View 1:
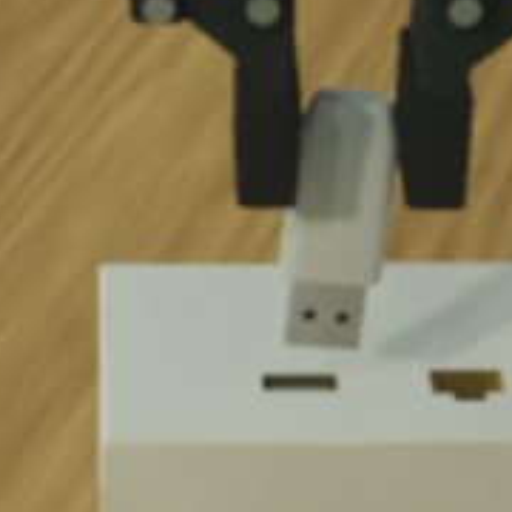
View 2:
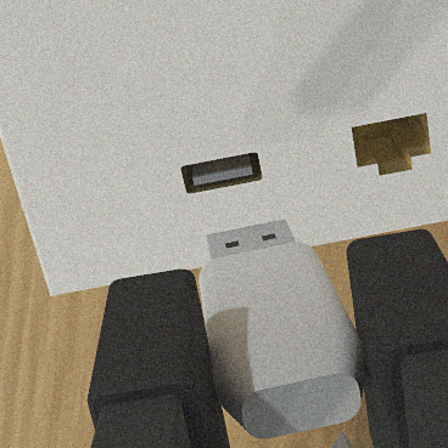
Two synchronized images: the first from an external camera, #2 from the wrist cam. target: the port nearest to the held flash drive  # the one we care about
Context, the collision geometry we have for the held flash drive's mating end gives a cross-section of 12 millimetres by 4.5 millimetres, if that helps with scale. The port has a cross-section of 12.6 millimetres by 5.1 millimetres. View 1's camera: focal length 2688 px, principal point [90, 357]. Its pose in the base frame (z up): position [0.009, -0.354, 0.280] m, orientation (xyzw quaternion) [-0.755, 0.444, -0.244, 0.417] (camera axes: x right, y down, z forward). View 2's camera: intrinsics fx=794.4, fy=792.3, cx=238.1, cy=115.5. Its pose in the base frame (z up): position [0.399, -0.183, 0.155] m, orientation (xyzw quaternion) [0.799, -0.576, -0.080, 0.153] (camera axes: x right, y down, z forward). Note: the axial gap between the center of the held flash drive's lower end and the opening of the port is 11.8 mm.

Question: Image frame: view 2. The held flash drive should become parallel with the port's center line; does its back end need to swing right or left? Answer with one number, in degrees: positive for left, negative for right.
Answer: +4
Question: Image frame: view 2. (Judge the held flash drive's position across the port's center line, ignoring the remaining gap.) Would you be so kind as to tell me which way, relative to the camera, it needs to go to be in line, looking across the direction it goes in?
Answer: Toward the camera
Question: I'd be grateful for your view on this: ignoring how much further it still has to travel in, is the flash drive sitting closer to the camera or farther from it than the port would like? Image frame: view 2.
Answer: farther
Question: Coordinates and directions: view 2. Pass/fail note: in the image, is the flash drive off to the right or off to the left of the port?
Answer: Off to the right
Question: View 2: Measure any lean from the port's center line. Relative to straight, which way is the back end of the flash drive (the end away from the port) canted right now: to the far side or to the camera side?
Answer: Camera side
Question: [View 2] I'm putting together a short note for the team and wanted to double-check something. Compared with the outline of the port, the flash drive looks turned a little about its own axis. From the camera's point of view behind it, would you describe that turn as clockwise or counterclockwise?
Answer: Clockwise
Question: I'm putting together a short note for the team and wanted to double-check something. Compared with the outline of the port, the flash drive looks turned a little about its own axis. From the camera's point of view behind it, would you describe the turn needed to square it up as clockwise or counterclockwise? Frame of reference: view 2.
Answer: Counterclockwise
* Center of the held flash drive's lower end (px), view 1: [320, 342]
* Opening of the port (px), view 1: [299, 382]
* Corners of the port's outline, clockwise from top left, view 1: [261, 374], [336, 374], [339, 390], [262, 391]
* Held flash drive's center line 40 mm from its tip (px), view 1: [351, 110]
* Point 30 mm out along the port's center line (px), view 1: [307, 224]
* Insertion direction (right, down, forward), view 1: [0.00, 0.85, 0.53]
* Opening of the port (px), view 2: [221, 173]
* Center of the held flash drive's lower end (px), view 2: [248, 240]
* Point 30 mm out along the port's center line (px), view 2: [228, 270]
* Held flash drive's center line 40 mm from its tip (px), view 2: [297, 392]
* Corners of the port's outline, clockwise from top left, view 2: [180, 166], [257, 151], [263, 179], [186, 194]
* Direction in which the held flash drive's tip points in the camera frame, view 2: [-0.11, -0.23, 0.97]
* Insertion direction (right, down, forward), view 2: [-0.05, -0.34, 0.94]
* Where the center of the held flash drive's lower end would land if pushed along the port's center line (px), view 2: [243, 205]
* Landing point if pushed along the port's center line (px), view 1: [317, 403]
